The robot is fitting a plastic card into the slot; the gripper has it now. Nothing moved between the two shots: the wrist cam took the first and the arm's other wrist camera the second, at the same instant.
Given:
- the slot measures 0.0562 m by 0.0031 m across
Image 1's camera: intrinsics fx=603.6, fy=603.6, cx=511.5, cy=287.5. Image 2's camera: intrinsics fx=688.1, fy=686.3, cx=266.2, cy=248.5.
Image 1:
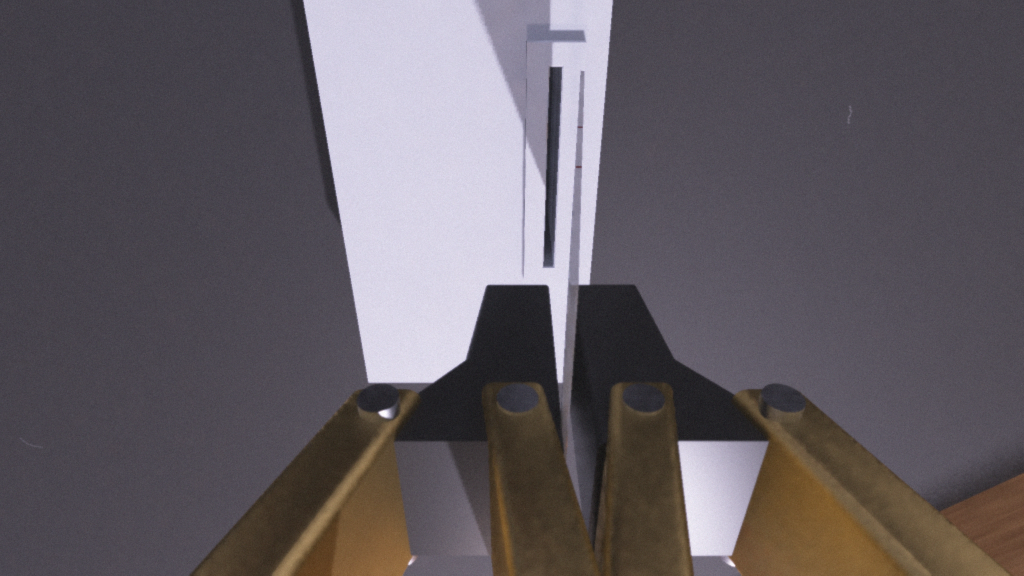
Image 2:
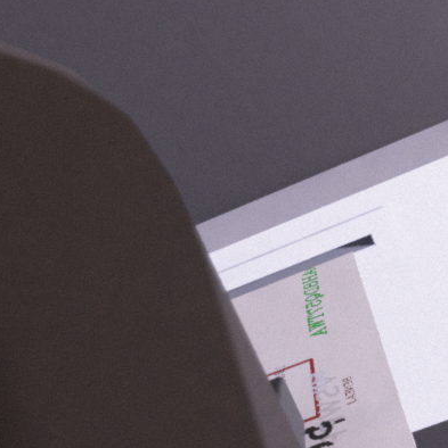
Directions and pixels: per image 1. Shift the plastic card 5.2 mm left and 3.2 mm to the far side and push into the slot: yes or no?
No. Tilt the plastic card's tail end 6° right, pivoting on its tip. Then make that move, and guide it straight in.
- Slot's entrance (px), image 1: (551, 176)
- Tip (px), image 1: (575, 188)
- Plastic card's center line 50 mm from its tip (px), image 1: (569, 306)
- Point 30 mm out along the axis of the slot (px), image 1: (559, 228)
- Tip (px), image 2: (248, 294)
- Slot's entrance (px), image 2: (273, 279)
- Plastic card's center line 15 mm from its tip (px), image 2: (247, 324)
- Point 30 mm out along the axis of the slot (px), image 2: (270, 323)
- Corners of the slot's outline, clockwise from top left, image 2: (175, 312), (370, 234), (374, 245), (180, 322)
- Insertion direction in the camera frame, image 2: [0.03, -0.29, 0.96]
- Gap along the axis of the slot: 17.9 mm
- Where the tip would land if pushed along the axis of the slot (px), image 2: (251, 270)
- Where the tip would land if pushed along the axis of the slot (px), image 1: (569, 161)

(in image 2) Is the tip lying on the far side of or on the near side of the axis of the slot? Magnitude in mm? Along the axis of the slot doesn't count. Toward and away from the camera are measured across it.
Near side, 1.8 mm

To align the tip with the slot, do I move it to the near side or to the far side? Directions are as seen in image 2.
Far side
